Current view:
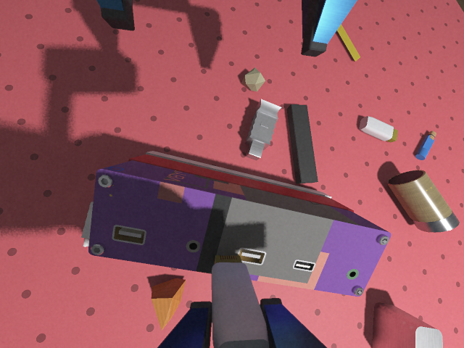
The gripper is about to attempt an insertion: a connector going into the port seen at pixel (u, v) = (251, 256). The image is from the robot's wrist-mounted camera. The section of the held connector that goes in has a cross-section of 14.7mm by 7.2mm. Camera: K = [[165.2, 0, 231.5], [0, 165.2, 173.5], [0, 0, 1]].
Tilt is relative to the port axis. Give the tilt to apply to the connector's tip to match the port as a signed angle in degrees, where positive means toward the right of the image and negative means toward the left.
+4.2°
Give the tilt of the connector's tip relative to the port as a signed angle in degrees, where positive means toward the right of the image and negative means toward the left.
-4.2°
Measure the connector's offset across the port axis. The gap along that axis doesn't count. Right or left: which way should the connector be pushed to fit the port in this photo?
It should be pushed to the right.
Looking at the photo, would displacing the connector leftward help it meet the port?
No
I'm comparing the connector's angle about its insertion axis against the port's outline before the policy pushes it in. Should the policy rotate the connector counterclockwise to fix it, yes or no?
No.
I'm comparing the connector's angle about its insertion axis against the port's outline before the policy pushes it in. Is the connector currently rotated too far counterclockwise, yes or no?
Yes.
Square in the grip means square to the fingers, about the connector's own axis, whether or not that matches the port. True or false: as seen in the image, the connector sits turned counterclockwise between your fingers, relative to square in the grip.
False
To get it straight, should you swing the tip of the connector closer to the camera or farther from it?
closer
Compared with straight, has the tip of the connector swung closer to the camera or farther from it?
farther
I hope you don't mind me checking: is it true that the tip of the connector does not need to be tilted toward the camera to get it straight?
No
